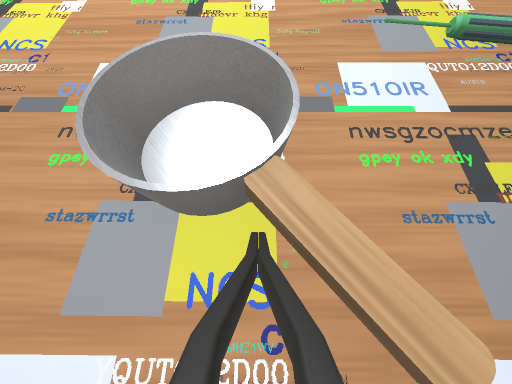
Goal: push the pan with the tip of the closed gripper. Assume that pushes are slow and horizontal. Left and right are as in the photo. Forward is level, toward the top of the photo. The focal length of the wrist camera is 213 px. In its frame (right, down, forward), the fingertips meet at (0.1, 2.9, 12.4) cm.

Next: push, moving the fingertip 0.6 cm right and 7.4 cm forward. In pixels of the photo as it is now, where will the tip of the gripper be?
(265, 140)

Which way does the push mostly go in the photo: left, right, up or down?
up

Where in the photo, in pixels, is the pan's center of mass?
(210, 140)

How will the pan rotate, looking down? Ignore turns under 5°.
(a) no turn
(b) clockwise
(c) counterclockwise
c

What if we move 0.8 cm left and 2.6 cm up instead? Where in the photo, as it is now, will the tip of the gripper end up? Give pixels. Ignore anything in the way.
(241, 229)

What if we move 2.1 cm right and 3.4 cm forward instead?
(290, 188)

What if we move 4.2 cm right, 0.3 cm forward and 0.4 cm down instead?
(328, 237)

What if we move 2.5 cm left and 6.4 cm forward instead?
(222, 151)
